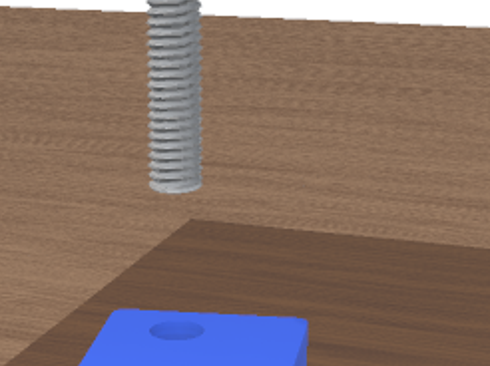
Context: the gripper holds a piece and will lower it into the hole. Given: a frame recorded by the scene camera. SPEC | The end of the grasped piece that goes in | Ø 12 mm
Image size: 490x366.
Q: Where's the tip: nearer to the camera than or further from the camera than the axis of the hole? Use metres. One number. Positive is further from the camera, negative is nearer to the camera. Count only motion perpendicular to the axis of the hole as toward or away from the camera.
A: 0.000
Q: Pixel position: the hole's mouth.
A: (176, 330)
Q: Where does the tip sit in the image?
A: (175, 186)
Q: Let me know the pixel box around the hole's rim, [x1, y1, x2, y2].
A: [149, 320, 204, 340]
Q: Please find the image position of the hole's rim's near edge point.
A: (177, 340)
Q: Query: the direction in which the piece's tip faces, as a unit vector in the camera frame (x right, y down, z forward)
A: [0.05, 0.90, 0.43]
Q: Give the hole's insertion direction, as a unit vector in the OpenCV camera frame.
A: [0.05, 0.90, 0.42]
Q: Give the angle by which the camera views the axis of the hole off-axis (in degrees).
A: 69
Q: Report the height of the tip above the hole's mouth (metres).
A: 0.034
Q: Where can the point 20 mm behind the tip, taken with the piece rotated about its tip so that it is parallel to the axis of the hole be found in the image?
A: (174, 96)
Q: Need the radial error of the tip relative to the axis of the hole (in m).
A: 0.000
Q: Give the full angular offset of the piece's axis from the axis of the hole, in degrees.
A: 0
